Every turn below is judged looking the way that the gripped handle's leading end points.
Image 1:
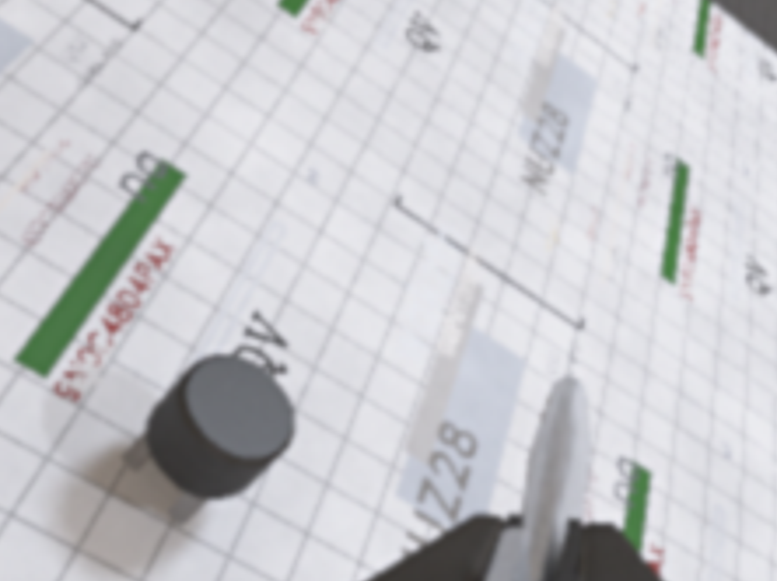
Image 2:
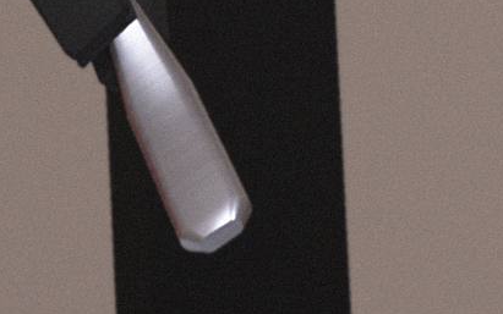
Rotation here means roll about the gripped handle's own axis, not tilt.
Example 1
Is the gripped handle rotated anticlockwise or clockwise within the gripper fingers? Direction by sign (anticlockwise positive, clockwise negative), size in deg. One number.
10
